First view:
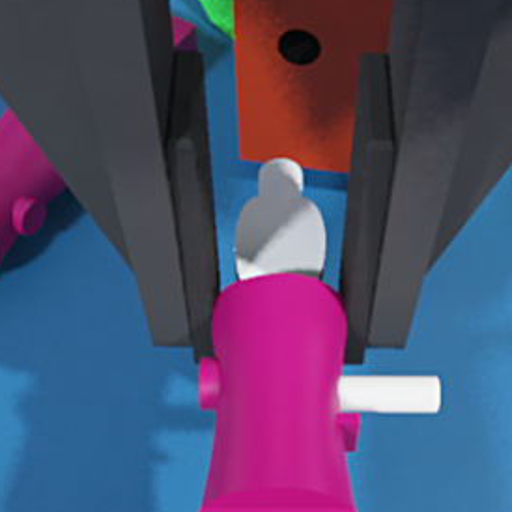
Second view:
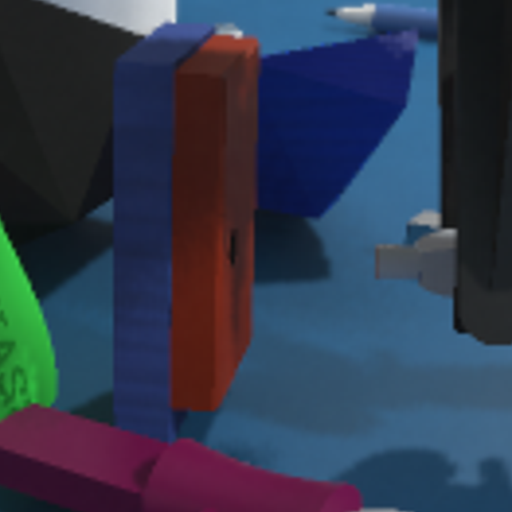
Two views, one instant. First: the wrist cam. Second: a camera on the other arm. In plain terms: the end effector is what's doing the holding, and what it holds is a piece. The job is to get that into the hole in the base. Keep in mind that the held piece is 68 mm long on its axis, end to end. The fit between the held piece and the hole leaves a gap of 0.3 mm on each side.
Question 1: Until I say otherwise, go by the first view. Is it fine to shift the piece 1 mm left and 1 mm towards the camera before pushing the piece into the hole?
No. Tilt the piece's rear end 9° left and 2° away from the camera, pivoting on its tip. Then make that move, and guide it straight in.
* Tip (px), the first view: (280, 173)
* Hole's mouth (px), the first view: (299, 47)
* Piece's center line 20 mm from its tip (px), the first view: (279, 322)
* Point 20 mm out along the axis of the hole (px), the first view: (271, 171)
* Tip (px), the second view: (376, 262)
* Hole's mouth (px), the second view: (233, 247)
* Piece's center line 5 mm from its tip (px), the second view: (413, 262)
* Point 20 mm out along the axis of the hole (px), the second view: (380, 259)
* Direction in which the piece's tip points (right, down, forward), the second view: [-1.00, -0.01, -0.04]
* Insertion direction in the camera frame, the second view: [-0.99, -0.07, 0.11]
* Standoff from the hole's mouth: 19 mm
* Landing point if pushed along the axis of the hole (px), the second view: (234, 251)
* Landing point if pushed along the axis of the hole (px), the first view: (306, 53)
